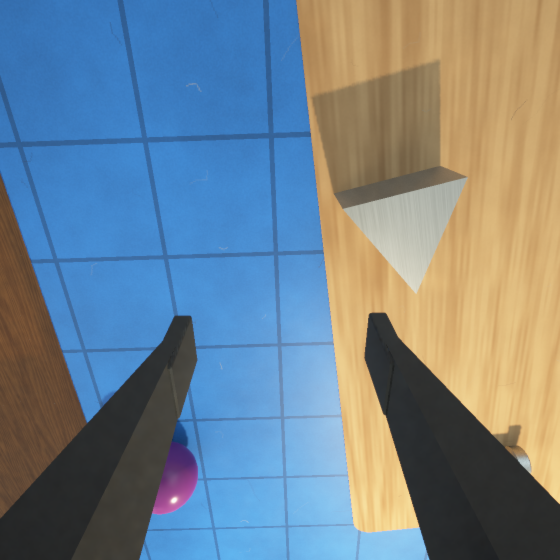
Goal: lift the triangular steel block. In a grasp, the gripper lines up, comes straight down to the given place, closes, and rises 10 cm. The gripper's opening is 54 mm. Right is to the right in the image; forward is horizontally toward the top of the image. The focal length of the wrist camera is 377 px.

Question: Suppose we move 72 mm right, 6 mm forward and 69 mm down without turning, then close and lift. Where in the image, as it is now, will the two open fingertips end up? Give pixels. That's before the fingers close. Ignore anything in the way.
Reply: [374, 243] and [488, 241]

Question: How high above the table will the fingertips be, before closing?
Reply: 10 mm

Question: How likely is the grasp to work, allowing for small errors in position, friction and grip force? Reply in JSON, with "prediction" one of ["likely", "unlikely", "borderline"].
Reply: {"prediction": "unlikely"}

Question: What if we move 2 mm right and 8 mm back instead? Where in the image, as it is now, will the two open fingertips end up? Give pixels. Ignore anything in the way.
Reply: [202, 359] and [368, 356]

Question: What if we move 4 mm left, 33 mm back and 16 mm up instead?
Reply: [182, 453] and [353, 451]

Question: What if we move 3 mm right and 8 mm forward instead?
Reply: [202, 315] and [379, 312]

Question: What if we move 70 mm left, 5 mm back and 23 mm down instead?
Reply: [21, 315] and [165, 313]
